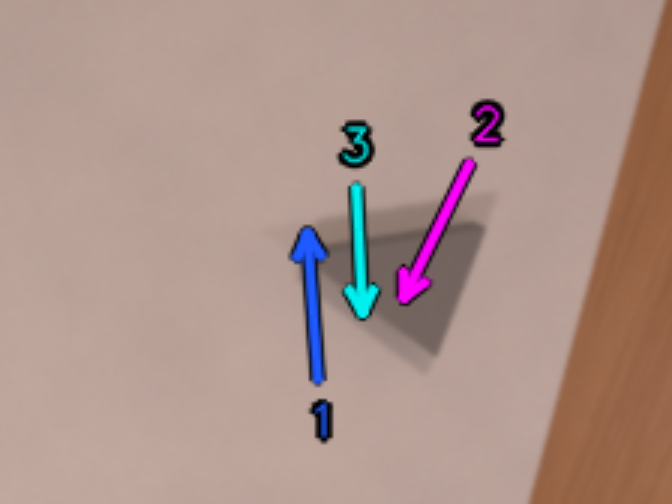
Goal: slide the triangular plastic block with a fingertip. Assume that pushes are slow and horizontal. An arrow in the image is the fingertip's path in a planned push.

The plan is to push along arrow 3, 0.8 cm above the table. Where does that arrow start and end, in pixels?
From [356, 187] to [362, 313]

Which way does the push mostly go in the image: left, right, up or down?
down

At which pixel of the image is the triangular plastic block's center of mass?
[403, 278]

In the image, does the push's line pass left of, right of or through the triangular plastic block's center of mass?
Left of it

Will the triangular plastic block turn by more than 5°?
Yes
